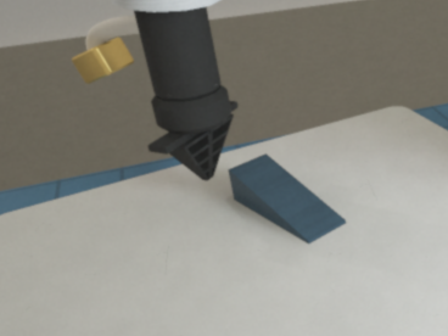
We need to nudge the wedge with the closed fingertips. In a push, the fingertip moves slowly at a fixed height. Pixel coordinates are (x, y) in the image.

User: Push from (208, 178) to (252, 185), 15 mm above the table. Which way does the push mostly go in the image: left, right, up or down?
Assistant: right

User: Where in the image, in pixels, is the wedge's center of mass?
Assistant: (276, 195)

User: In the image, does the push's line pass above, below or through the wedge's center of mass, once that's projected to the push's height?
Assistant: Through it

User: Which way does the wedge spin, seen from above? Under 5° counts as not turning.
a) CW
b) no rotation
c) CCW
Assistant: b
